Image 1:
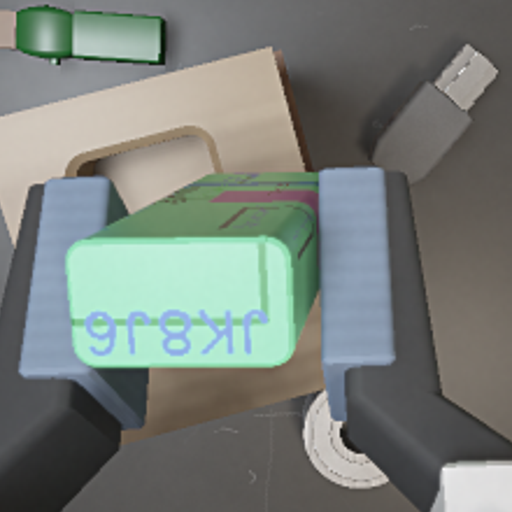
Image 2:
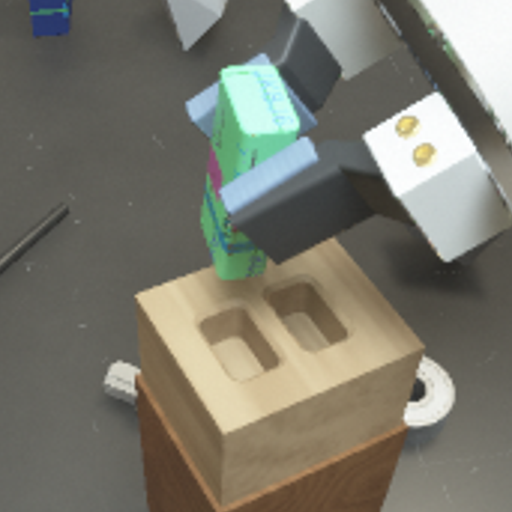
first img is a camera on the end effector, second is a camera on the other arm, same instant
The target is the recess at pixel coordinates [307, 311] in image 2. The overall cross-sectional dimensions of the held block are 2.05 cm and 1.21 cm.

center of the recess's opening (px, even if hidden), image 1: (182, 303)
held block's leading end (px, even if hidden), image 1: (269, 213)
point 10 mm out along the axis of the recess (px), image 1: (174, 318)
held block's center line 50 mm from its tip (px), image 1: (180, 303)
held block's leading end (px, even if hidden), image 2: (232, 245)
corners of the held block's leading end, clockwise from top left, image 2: (201, 218), (243, 213), (265, 274), (220, 280)
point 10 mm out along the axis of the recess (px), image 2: (311, 284)
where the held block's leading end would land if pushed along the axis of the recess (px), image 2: (231, 280)
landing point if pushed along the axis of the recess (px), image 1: (271, 204)
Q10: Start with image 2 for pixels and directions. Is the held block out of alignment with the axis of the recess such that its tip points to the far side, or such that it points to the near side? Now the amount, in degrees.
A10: far side, 7°
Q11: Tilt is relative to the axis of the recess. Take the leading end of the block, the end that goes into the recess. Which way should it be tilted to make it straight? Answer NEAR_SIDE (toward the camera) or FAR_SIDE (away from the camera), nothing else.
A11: NEAR_SIDE
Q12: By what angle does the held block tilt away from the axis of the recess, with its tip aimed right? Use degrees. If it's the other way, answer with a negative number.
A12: -5
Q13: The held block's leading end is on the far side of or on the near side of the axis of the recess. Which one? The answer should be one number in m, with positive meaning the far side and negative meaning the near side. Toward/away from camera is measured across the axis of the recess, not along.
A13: 0.0086
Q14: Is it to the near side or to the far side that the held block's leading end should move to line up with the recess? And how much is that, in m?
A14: near side, 0.0086 m
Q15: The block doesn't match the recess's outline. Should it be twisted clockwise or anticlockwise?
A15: anticlockwise
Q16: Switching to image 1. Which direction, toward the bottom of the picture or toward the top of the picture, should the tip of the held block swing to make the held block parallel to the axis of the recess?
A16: down
